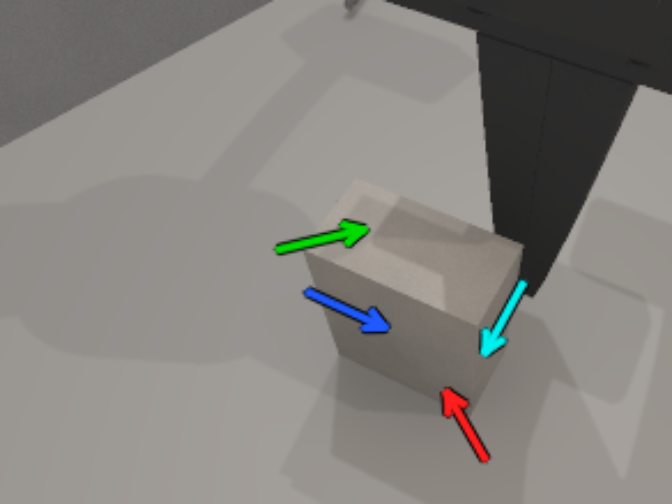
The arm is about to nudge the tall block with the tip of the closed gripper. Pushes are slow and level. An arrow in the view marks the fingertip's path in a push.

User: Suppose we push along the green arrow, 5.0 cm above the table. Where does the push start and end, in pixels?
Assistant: From [278, 249] to [363, 229]

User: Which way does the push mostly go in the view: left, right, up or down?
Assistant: right

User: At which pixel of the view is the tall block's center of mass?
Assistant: [417, 307]

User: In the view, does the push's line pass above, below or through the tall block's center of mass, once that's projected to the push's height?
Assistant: Above it

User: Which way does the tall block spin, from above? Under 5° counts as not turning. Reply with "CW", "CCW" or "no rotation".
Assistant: CW
